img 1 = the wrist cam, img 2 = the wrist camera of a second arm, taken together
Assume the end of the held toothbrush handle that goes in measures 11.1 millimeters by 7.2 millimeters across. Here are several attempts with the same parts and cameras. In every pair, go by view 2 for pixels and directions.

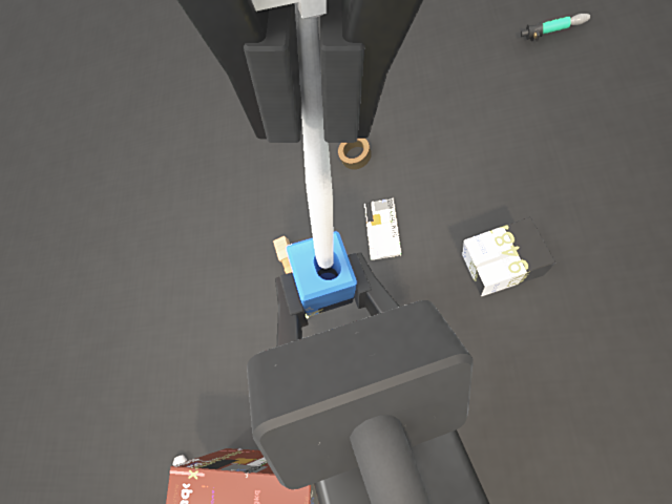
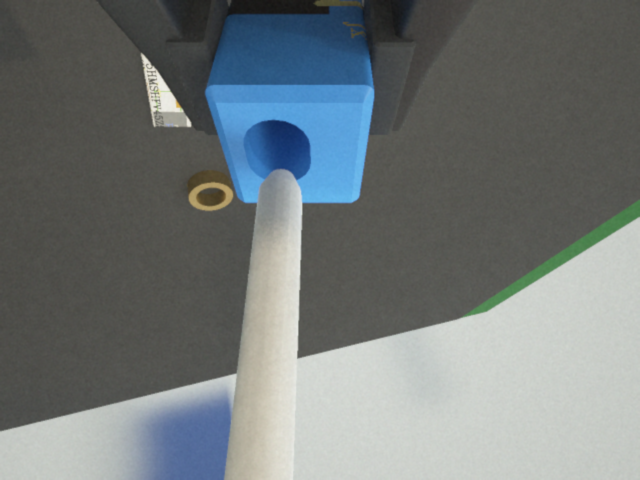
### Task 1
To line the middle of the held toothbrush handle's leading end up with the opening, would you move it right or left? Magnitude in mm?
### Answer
left, 1.2 mm
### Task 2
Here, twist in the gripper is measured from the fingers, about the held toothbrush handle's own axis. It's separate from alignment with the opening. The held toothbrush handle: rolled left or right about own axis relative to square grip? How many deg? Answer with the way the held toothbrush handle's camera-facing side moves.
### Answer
left, 18 degrees
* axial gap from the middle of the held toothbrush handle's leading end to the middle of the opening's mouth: 7.0 mm

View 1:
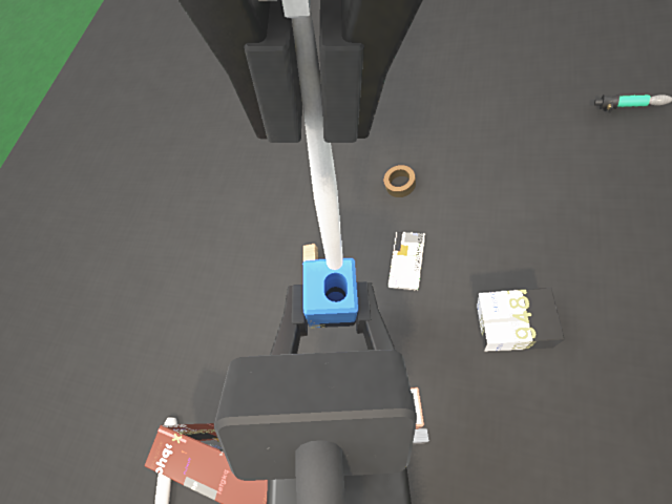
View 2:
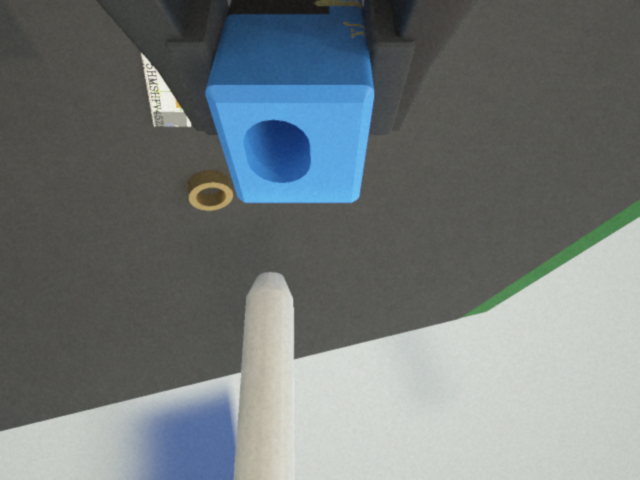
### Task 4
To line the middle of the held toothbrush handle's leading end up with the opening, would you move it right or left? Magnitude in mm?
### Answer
left, 0.7 mm
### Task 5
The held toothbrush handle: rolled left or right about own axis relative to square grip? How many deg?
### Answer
0 degrees
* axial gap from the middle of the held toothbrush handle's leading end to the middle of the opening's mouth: 24.7 mm
